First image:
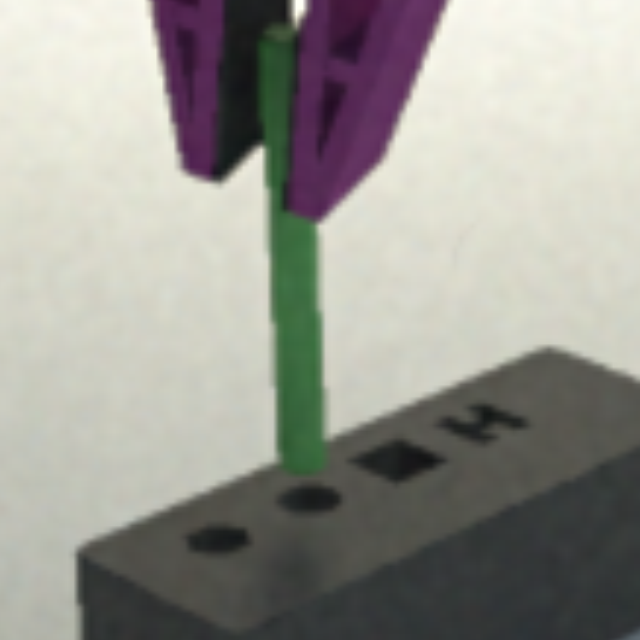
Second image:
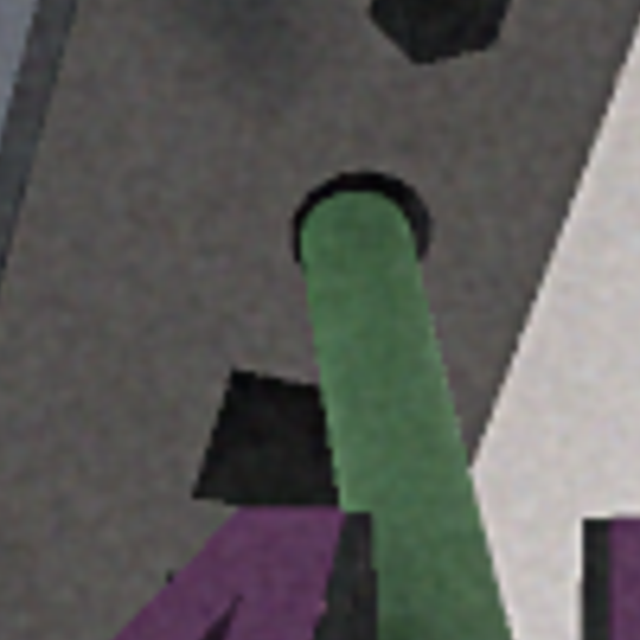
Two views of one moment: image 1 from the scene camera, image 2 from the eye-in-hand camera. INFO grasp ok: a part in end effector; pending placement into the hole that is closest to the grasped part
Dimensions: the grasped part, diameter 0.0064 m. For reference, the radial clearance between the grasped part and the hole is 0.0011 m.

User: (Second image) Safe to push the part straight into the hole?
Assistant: Not yet. Move the part 3.4 mm farther from the camera. Then push it straight in.
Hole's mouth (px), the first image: (310, 499)
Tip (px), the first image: (302, 466)
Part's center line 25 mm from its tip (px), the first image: (295, 291)
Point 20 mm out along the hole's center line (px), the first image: (305, 360)
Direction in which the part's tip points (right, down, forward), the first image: [0.04, 0.93, 0.37]
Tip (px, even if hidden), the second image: (354, 237)
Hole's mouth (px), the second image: (361, 234)
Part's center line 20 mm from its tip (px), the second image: (390, 415)
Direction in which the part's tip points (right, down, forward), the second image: [-0.17, -0.33, 0.93]
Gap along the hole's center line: 6.5 mm
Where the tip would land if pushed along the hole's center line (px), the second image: (344, 186)
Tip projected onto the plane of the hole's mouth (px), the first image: (304, 511)
